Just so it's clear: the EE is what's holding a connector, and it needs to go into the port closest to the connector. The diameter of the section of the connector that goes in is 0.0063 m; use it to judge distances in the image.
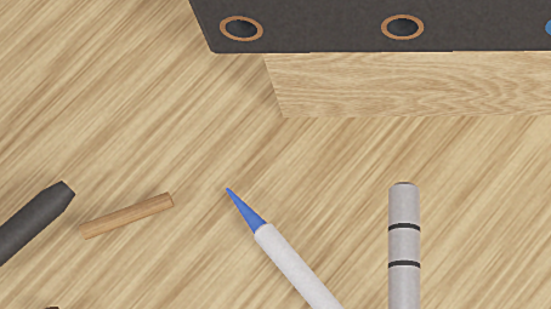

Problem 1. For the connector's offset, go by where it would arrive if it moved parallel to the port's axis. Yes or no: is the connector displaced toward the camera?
No
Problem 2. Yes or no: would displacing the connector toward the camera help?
Yes
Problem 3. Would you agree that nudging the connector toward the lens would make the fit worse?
No
